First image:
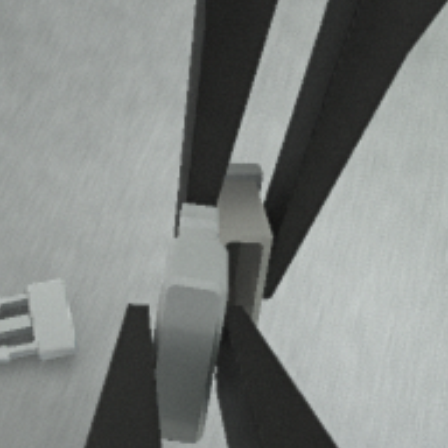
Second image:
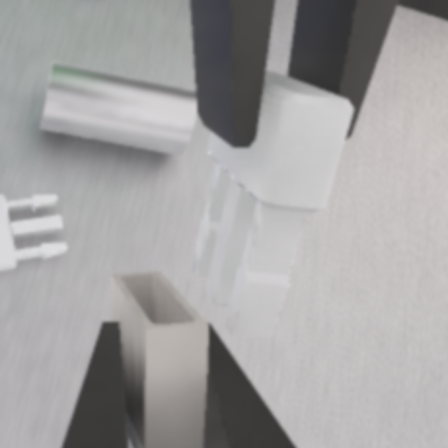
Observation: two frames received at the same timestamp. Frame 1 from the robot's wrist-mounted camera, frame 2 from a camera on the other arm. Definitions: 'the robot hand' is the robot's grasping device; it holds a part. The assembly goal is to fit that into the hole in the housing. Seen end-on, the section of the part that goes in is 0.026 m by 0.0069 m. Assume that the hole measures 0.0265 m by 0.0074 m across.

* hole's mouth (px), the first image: (236, 296)
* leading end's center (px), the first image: (192, 260)
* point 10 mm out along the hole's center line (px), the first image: (243, 328)
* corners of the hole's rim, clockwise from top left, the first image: (225, 241), (264, 242), (246, 346), (211, 345)
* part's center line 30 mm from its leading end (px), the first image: (184, 343)
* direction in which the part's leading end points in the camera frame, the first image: [0.18, -0.39, 0.90]
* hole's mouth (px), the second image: (154, 296)
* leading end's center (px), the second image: (228, 300)
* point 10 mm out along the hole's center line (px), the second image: (154, 243)
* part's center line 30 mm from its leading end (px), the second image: (271, 124)
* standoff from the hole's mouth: 2.2 mm
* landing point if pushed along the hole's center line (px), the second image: (227, 312)
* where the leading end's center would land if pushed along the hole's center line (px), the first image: (191, 253)
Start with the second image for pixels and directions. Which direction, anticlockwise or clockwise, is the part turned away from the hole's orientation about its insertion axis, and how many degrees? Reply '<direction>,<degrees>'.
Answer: clockwise,3
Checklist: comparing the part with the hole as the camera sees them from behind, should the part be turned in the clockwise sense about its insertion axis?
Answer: No
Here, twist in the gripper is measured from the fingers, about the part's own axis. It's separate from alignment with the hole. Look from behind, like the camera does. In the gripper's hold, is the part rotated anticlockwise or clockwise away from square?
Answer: It's rotated clockwise by 5 degrees.
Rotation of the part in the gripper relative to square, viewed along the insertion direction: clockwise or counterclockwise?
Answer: Clockwise
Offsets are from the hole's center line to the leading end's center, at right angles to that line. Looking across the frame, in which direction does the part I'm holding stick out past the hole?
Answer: To the right.
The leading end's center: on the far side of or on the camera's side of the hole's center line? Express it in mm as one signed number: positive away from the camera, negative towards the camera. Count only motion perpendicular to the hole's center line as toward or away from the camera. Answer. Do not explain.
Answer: -6.4
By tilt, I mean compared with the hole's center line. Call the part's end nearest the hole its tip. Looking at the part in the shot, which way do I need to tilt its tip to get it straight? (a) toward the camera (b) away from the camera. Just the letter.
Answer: a
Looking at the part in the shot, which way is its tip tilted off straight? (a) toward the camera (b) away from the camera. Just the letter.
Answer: b
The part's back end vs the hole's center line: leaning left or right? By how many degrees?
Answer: right, 10°
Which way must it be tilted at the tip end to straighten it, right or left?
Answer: right
